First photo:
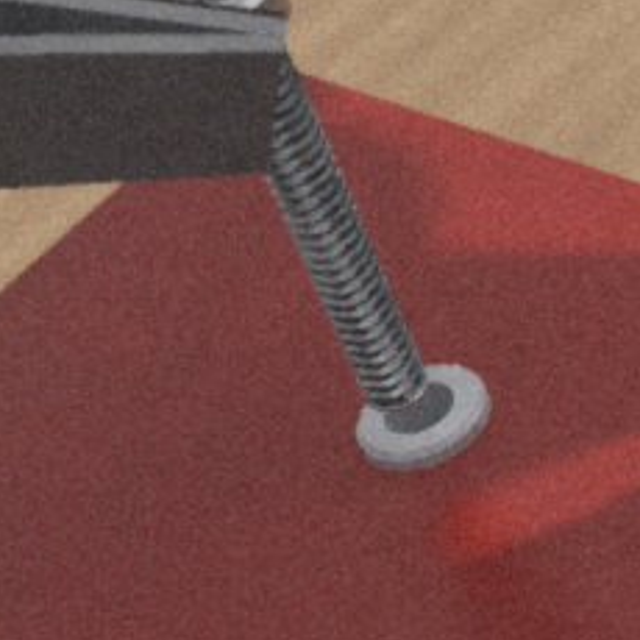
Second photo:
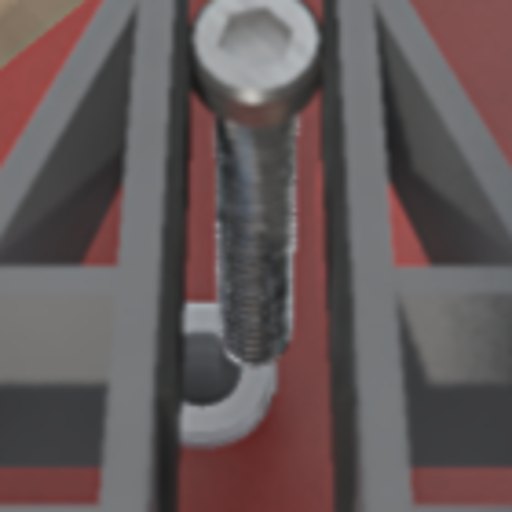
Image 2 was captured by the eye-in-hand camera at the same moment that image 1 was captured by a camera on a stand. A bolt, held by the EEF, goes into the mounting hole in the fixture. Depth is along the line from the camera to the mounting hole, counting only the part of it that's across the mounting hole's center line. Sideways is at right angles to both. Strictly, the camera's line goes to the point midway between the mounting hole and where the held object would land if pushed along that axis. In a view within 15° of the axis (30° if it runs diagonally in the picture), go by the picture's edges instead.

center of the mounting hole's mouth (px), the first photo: [418, 407]
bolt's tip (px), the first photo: [398, 390]
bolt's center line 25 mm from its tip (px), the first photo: [249, 52]
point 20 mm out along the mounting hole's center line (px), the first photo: [292, 152]
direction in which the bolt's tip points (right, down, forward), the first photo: [0.23, 0.73, 0.64]
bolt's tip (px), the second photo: [254, 335]
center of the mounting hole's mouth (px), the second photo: [201, 368]
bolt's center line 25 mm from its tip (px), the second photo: [255, 91]
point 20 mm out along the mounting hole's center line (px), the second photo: [195, 200]
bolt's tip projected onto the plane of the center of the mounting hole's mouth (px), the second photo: [254, 365]
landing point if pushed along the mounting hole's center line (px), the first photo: [422, 439]

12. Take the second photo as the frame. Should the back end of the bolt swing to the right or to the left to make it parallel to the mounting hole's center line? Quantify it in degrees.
0°

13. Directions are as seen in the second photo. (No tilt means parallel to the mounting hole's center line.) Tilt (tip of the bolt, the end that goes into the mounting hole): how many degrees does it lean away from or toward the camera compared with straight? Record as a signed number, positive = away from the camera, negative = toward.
-2°

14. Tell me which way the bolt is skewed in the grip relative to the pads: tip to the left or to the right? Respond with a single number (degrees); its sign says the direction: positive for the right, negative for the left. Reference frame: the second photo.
0

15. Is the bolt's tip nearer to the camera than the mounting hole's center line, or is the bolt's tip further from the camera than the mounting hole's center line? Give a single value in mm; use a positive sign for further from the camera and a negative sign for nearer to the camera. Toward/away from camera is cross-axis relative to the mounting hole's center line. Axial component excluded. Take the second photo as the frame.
0.1
